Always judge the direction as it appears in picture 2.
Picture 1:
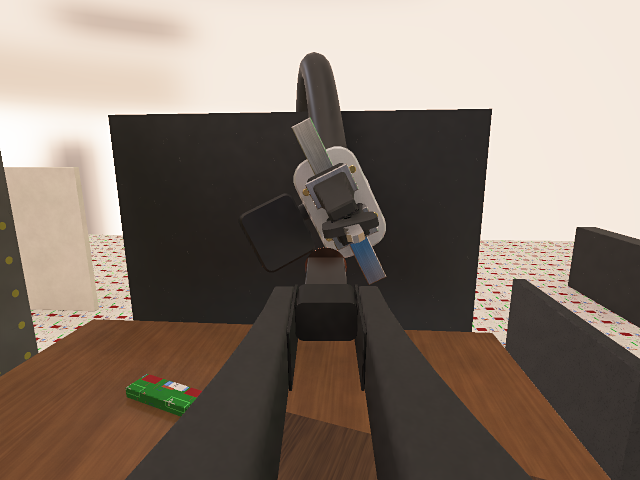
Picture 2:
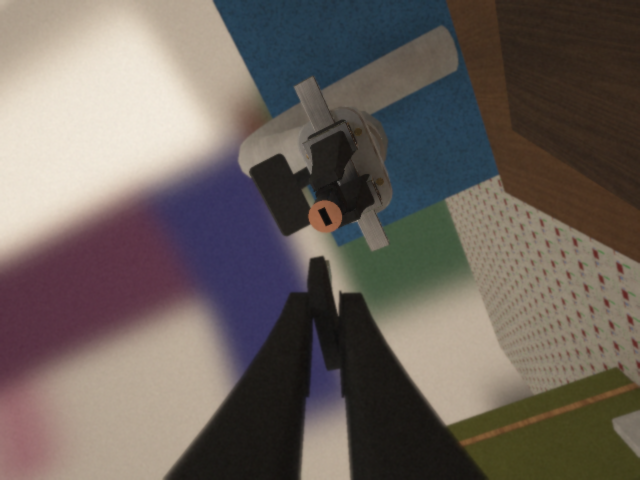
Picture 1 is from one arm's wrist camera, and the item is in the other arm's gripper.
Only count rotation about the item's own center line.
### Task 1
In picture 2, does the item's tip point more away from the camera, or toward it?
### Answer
away
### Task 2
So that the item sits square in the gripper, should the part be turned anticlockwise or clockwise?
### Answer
clockwise
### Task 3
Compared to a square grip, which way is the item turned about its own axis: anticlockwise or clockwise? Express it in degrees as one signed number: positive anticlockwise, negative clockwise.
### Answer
13
